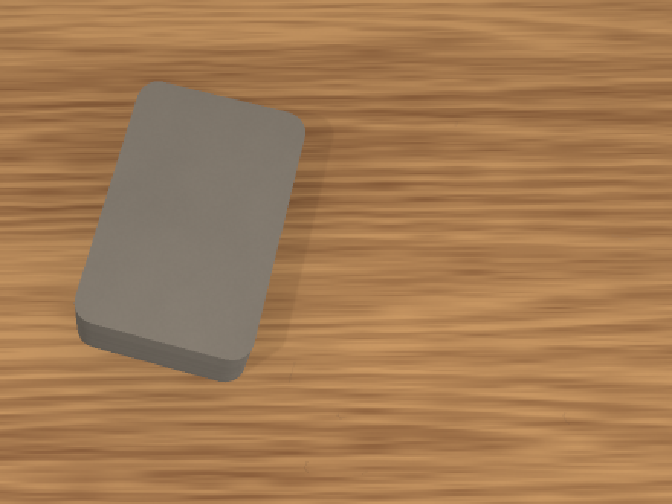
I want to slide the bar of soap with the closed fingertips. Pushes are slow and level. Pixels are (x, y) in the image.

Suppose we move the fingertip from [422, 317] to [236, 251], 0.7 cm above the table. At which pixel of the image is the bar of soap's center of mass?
[190, 229]

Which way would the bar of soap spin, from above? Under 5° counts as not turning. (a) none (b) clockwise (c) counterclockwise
a
